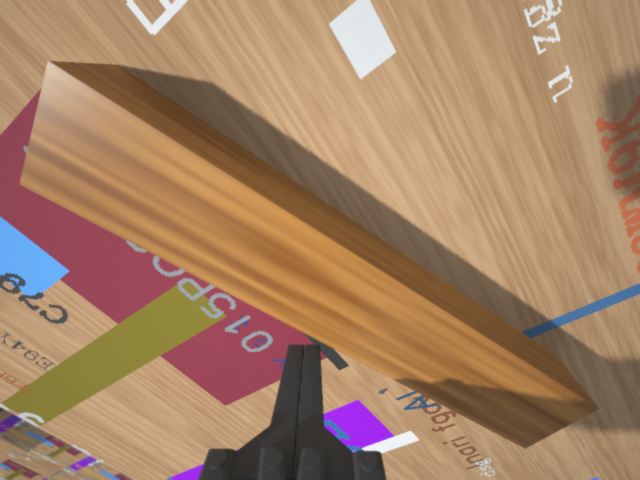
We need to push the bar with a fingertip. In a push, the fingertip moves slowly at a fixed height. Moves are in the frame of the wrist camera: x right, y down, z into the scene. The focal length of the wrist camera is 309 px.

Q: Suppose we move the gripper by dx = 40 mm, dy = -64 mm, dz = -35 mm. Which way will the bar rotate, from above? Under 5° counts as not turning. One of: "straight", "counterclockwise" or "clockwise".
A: clockwise

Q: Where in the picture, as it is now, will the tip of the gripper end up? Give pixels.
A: [438, 173]

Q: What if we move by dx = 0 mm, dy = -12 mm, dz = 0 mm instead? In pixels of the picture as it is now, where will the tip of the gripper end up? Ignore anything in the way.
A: [304, 323]

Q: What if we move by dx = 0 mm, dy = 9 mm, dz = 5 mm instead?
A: [305, 370]

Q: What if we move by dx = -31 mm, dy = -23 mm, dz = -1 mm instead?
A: [227, 295]

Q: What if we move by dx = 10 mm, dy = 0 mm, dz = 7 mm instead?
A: [330, 347]
